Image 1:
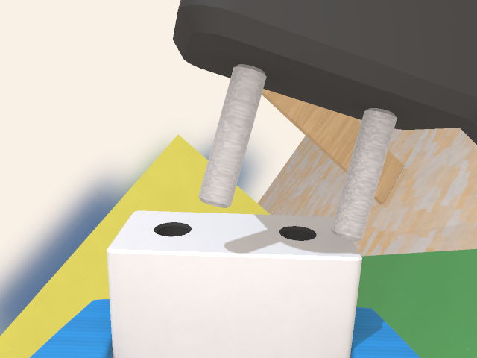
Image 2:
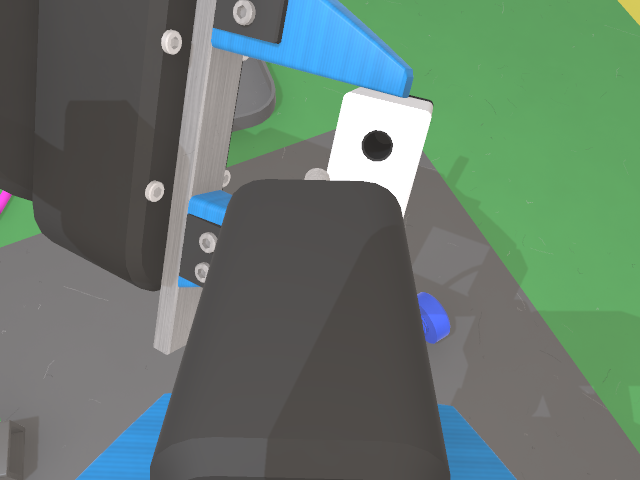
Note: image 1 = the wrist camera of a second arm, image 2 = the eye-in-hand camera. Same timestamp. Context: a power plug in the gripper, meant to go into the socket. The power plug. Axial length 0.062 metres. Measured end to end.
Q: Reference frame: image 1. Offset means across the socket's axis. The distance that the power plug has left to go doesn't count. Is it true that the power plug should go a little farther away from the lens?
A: Yes

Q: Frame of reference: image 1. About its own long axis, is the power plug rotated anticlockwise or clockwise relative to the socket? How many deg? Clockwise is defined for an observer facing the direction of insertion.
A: 10° anticlockwise

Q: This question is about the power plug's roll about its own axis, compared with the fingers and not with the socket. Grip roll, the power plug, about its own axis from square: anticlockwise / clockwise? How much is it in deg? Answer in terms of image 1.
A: 2° anticlockwise

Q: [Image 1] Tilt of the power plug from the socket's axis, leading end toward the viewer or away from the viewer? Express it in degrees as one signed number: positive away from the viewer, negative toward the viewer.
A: -14

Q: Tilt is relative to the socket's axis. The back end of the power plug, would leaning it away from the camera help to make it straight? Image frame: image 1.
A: No

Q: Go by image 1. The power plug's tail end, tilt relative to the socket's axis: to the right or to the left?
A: right

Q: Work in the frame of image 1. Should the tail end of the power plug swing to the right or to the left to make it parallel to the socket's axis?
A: left

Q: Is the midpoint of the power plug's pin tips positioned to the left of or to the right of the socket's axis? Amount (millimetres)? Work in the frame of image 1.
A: 6.5 mm right

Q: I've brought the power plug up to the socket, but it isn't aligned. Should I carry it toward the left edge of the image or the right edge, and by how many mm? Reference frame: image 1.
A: The left edge, 6.5 mm

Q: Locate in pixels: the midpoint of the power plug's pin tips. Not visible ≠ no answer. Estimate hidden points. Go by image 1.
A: (281, 221)

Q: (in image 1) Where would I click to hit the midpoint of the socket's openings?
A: (235, 231)

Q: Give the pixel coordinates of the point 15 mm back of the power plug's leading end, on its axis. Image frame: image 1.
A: (312, 112)

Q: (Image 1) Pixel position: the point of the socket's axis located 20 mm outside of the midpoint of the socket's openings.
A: (239, 97)

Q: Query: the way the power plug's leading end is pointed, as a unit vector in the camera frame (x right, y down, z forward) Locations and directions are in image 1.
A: [-0.27, 0.96, 0.04]

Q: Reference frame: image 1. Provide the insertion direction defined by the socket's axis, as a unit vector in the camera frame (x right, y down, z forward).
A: [-0.03, 0.96, 0.27]

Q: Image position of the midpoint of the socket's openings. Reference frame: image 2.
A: (364, 195)

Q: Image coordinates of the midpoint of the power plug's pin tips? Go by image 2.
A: (316, 223)

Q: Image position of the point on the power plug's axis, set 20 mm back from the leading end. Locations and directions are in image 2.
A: (313, 294)

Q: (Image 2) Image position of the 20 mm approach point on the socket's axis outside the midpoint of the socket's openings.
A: (347, 227)

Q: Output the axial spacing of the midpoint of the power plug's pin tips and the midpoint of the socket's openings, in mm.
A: 4.5

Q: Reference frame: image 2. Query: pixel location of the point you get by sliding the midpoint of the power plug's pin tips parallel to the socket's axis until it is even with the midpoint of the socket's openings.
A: (321, 217)

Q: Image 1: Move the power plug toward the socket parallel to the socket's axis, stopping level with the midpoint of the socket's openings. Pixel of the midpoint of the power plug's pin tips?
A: (279, 252)
